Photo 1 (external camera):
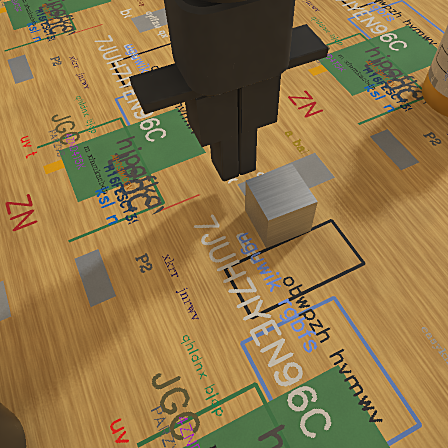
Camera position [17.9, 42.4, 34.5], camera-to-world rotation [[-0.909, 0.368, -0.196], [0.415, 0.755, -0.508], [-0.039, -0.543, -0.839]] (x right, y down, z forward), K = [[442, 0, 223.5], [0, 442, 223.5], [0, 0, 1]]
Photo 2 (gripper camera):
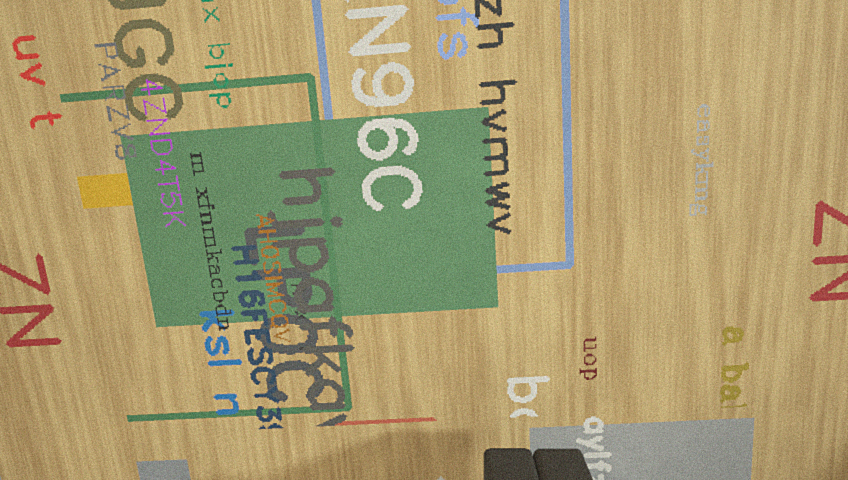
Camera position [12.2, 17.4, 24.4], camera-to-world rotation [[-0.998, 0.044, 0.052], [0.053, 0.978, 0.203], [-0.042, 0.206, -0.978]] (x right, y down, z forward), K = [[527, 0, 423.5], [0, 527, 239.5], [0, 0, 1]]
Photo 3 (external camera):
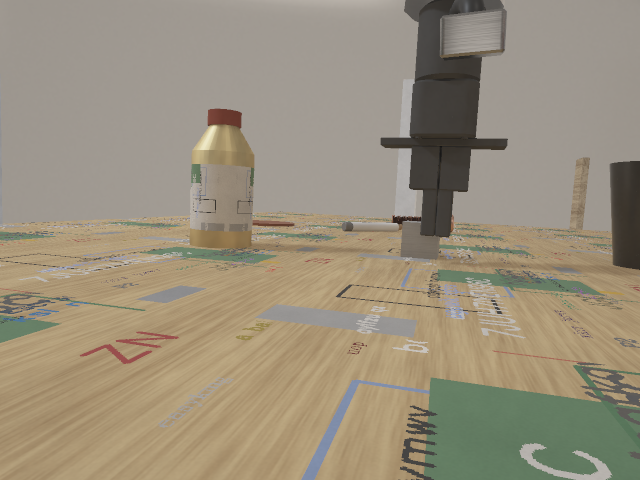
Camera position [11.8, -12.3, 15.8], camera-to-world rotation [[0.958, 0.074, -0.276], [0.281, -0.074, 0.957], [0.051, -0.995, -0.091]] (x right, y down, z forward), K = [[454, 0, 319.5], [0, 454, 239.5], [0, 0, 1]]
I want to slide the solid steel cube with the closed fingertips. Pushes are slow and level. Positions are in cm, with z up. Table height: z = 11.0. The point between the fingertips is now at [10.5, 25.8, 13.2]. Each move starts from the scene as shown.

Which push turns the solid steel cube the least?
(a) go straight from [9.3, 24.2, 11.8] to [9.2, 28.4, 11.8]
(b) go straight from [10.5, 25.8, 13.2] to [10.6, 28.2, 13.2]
(a)

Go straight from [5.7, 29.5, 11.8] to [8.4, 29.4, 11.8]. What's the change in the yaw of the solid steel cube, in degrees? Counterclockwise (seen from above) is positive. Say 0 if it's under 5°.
0

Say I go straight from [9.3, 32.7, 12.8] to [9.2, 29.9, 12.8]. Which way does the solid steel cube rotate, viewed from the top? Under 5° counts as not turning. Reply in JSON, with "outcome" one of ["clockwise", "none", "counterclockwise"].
{"outcome": "none"}

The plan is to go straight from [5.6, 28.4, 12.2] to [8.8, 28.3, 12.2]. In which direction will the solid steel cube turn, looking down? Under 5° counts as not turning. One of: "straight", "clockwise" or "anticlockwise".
anticlockwise

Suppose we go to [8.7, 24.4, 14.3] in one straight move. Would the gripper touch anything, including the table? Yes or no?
No

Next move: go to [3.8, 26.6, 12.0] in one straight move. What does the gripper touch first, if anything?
Nothing
